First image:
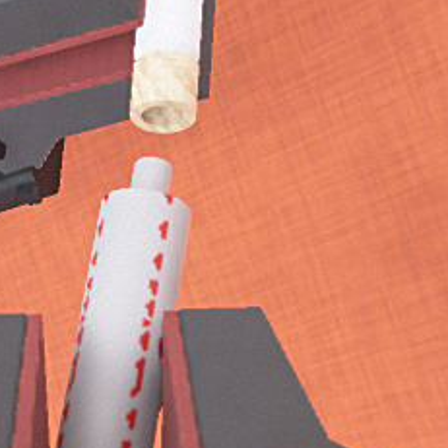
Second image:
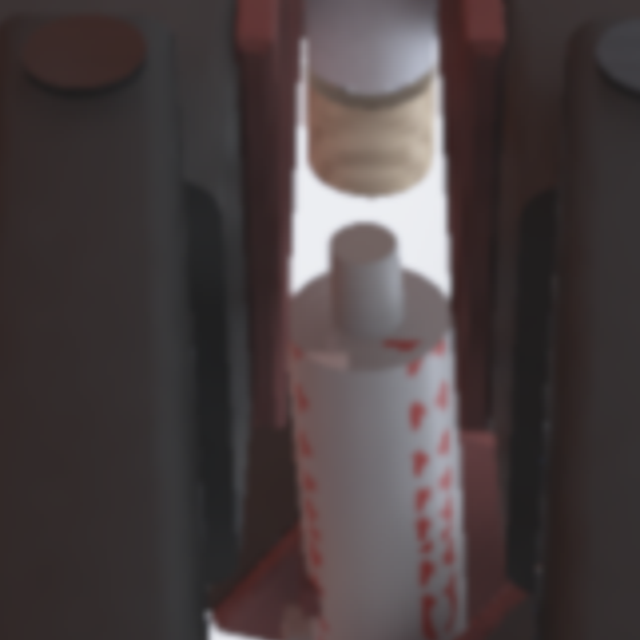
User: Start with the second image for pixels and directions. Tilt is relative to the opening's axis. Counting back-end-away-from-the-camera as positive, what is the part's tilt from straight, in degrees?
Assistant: -5 degrees

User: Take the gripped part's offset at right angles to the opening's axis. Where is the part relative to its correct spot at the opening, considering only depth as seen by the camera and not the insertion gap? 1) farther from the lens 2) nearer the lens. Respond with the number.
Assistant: 2

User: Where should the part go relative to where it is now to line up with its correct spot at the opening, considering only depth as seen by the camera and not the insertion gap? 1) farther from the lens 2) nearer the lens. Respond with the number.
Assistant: 1

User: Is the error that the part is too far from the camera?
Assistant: No

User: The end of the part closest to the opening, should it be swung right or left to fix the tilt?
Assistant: It should be swung right.
